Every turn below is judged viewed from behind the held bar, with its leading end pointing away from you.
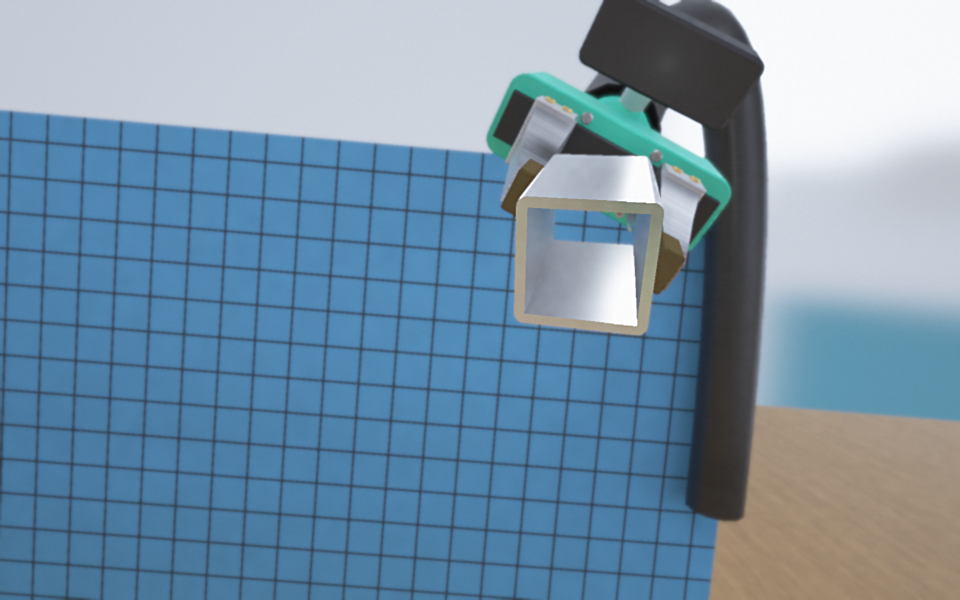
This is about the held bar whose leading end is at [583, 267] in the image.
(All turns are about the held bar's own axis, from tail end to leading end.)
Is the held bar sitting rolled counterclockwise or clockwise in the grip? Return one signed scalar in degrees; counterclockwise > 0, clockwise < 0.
-26
